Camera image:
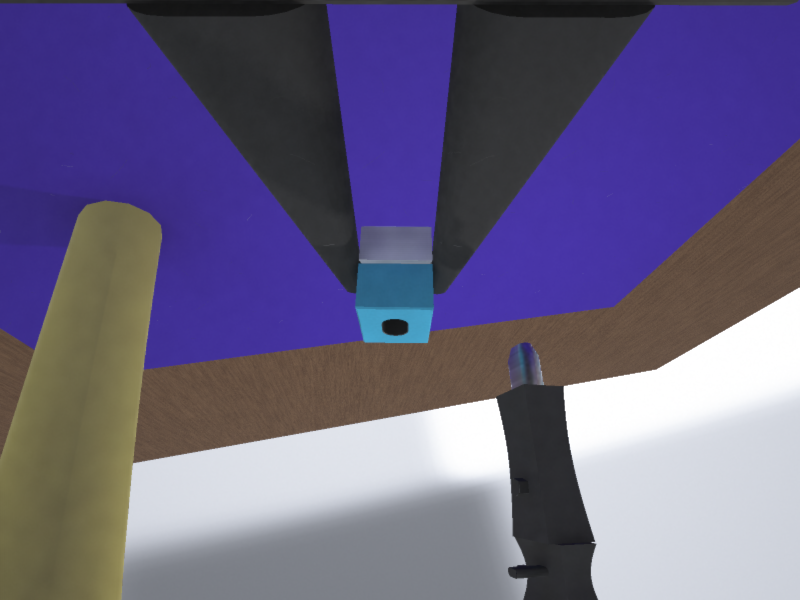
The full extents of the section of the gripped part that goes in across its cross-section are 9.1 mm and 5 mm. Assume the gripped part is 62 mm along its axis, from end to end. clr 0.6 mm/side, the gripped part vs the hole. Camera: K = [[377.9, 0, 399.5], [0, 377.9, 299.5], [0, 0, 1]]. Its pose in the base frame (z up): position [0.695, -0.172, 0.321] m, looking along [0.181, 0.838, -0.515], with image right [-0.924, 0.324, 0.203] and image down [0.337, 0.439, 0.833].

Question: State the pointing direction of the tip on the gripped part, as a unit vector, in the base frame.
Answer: [-0.21, -0.02, -0.98]
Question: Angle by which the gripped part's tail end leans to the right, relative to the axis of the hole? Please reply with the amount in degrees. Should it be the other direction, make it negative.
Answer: 1.2
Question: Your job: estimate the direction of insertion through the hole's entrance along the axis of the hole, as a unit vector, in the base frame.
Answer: [-0.23, 0.00, -0.97]
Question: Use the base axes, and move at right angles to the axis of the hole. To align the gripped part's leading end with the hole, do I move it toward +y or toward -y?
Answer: -y
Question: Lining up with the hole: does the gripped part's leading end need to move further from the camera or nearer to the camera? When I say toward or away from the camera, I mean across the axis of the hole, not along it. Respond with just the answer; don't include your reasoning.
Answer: nearer
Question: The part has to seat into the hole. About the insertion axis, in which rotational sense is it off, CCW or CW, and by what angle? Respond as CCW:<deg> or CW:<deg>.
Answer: CW:14.3
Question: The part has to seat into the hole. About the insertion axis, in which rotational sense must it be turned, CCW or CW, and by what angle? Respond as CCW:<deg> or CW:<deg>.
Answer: CCW:14.3
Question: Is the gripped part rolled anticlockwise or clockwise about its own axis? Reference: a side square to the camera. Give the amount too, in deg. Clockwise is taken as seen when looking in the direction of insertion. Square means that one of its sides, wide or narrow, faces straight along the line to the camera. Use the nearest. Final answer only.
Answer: clockwise, 32.9°
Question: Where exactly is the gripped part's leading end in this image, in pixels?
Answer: (520, 346)
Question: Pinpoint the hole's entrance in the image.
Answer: (395, 327)
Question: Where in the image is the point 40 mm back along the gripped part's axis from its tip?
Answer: (551, 539)
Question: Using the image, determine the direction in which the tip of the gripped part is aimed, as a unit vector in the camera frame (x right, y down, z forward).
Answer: [-0.01, -0.90, 0.44]
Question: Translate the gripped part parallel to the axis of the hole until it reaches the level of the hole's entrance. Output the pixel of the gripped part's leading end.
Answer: (518, 329)
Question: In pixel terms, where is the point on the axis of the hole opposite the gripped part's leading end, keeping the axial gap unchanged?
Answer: (394, 344)
